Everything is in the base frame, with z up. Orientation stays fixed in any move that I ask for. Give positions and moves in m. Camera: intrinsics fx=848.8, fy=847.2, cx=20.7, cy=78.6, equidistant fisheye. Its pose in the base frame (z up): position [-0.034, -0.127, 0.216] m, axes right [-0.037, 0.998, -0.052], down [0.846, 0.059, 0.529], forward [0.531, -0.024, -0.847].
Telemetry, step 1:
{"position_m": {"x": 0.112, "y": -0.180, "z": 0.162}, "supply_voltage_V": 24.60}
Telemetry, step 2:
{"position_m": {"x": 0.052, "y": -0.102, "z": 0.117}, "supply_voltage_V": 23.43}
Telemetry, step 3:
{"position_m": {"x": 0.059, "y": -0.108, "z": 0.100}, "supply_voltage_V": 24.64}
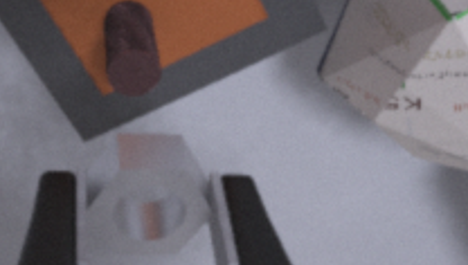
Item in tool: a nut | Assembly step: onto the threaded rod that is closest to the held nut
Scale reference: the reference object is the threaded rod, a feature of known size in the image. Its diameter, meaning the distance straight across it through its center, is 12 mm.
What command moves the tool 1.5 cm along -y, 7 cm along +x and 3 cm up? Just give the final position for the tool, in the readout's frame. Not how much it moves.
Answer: {"x": 0.129, "y": -0.123, "z": 0.130}

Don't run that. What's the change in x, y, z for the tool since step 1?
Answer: {"x": -0.053, "y": 0.072, "z": -0.062}
